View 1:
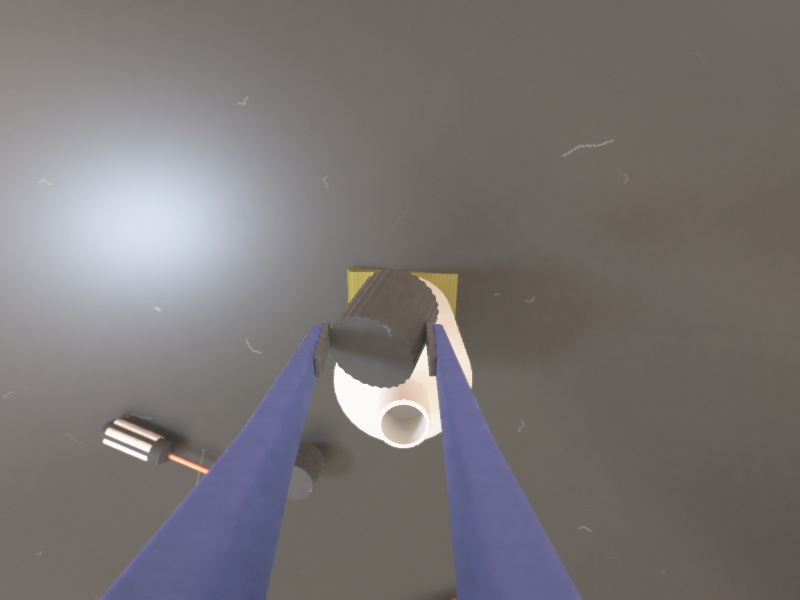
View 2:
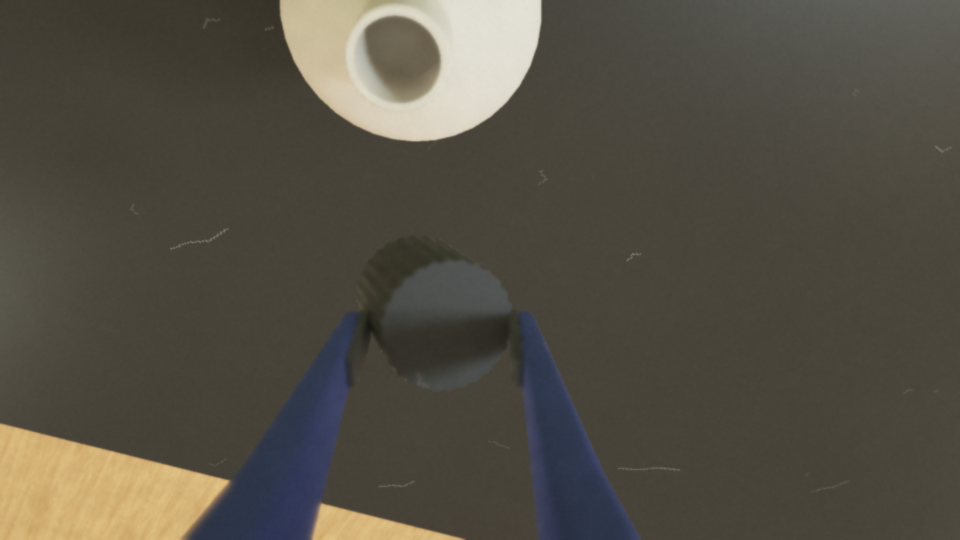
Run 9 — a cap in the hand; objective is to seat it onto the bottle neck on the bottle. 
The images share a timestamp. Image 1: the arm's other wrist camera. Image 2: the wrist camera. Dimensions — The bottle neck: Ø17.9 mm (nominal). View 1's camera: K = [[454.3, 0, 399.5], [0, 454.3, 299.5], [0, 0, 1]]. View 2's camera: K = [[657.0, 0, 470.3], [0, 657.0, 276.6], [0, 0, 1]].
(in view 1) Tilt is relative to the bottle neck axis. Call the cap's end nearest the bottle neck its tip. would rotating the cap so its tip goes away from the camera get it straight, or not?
yes

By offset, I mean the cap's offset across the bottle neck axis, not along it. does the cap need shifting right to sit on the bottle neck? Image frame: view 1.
yes

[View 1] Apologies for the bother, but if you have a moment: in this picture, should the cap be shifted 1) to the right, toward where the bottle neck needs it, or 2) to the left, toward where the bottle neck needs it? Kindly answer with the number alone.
1

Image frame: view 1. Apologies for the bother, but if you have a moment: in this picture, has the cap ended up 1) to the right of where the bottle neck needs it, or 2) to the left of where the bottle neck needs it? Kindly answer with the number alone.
2

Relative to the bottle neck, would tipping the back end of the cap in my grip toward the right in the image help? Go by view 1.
Yes

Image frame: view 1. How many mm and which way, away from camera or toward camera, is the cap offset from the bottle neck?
43.1 mm toward the camera.

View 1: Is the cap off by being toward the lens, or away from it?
Toward the lens, 43.1 mm.

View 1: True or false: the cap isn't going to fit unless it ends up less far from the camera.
False
